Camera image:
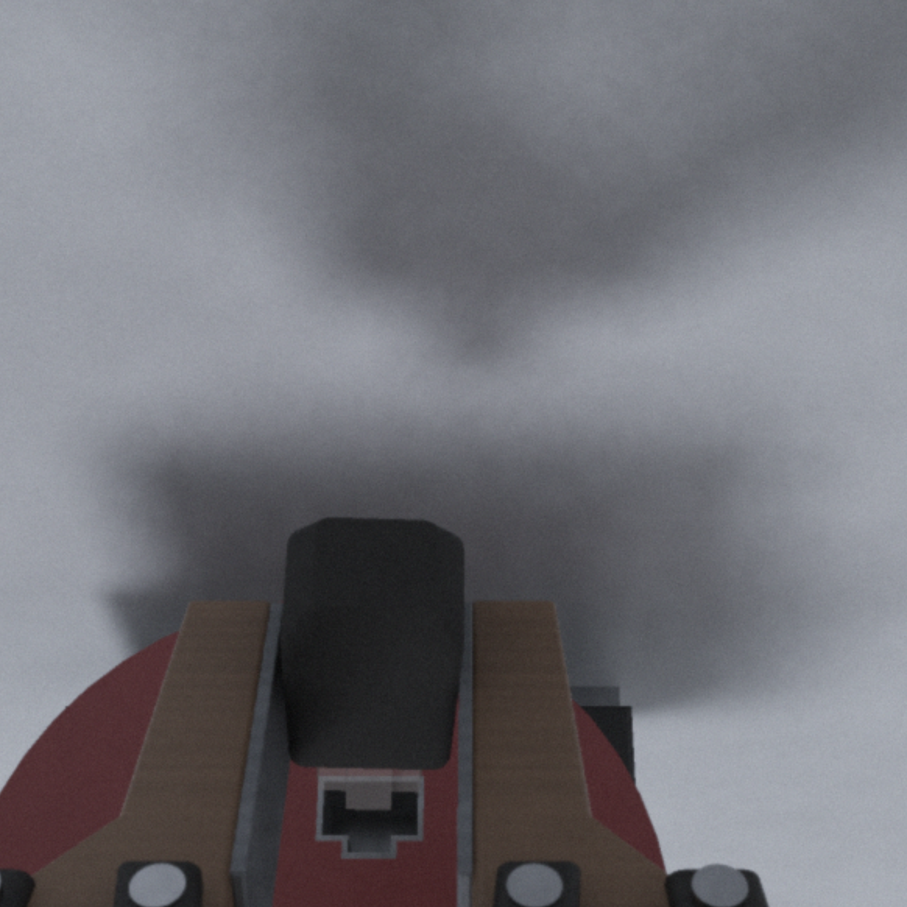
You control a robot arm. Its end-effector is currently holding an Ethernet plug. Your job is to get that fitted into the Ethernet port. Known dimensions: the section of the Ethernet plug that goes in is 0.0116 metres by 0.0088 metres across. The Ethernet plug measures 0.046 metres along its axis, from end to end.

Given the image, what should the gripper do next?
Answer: Tilt the Ethernet plug's tail end 4° left and 4° to the near side, pivoting on its tip. Move the Ethernet plug 0.8 mm left and 1.2 mm to the far side. Then push it straight in.

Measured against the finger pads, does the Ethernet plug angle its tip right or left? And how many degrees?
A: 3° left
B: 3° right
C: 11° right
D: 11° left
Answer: A
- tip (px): (369, 764)
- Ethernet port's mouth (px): (370, 808)
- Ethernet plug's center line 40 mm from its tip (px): (374, 595)
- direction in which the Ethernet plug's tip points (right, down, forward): [-0.06, 0.57, 0.82]

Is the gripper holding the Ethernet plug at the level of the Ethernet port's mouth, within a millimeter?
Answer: no
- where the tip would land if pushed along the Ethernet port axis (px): (378, 816)
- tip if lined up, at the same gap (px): (361, 756)
